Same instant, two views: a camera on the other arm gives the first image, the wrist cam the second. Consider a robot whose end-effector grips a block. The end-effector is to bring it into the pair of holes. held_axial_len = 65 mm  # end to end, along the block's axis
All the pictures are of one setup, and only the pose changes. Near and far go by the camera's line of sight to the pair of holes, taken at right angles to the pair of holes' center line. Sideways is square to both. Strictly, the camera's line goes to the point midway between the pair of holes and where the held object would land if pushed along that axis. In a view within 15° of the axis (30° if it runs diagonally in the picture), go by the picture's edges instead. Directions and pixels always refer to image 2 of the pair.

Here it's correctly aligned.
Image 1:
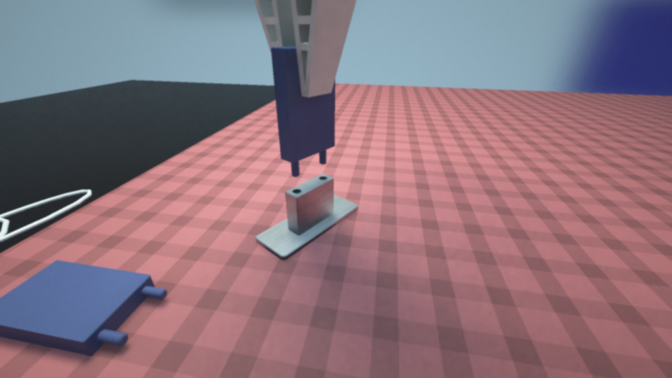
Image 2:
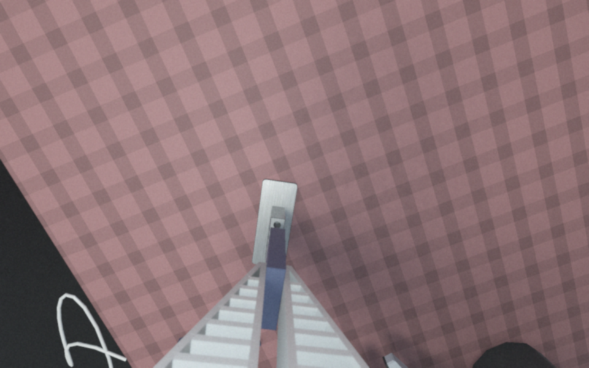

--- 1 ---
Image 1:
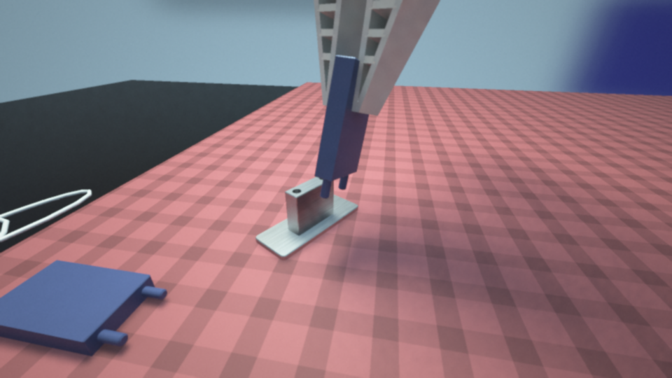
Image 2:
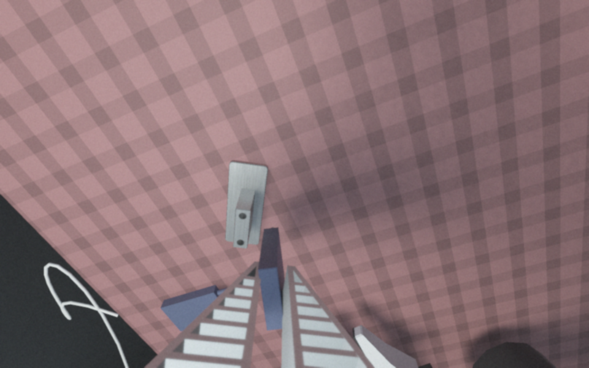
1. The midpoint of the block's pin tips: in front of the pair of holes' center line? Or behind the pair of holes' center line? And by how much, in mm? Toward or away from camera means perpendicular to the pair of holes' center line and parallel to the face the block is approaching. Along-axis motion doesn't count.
5.2 mm behind
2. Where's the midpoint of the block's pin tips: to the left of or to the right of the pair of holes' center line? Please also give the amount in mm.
24.0 mm right

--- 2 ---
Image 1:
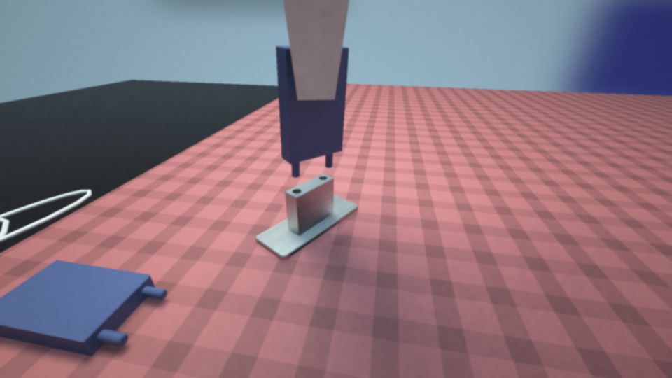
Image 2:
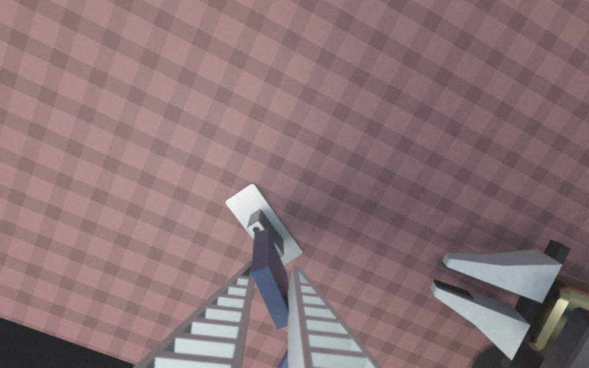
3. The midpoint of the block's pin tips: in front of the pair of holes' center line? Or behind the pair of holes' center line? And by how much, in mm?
1.3 mm in front
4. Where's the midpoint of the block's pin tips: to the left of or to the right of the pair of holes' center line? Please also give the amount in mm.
3.7 mm right

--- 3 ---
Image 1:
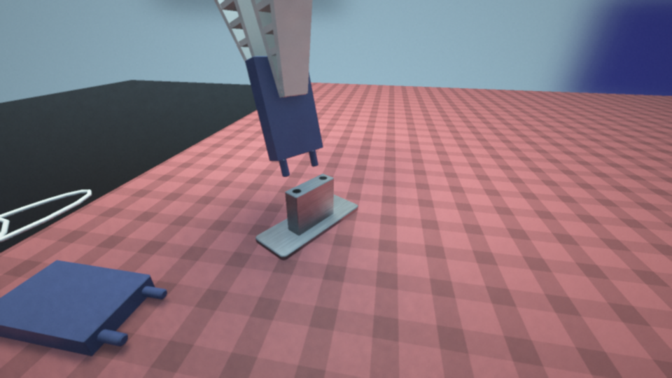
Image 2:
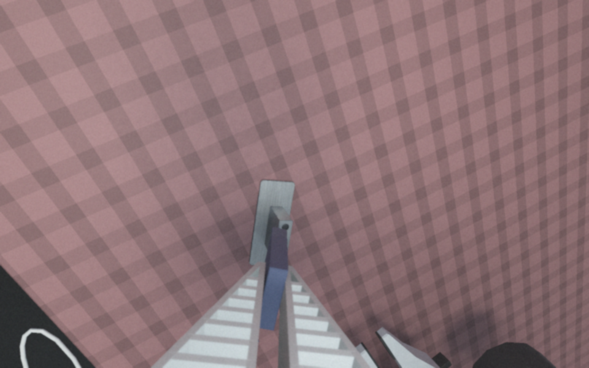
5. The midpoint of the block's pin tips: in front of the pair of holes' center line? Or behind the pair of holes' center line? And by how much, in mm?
4.7 mm in front
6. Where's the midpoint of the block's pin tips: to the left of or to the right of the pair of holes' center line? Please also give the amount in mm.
6.4 mm left
